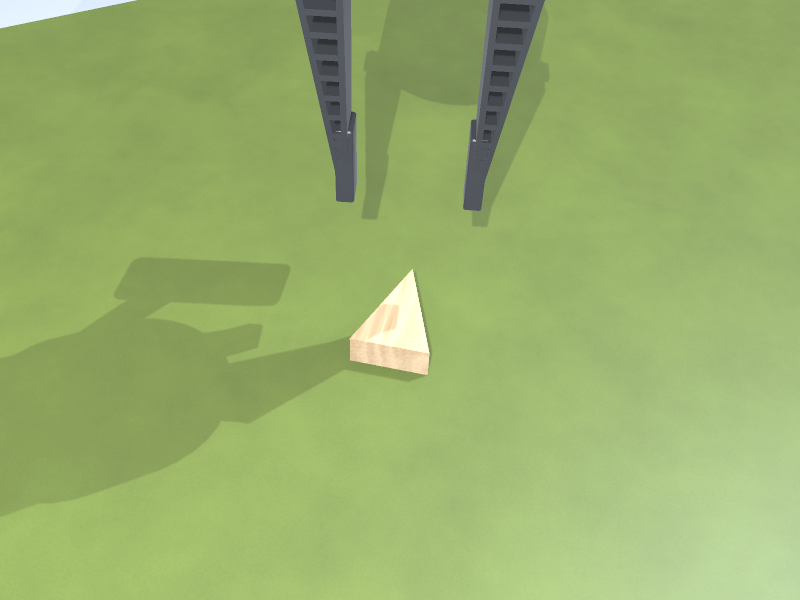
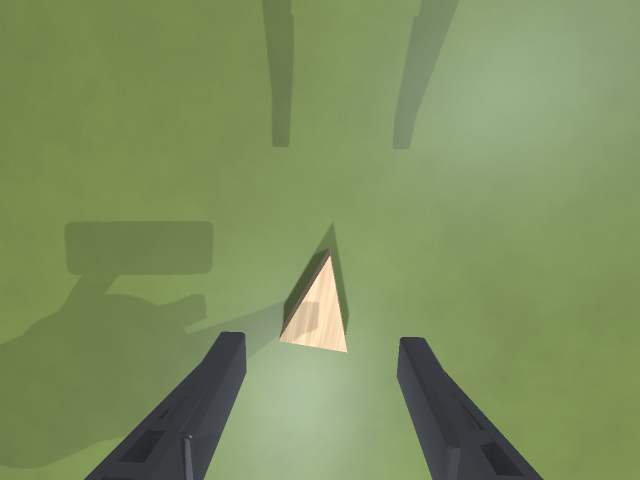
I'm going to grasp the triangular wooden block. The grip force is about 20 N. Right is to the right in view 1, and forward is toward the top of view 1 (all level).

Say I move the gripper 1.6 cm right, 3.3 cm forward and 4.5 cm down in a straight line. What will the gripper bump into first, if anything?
Nothing
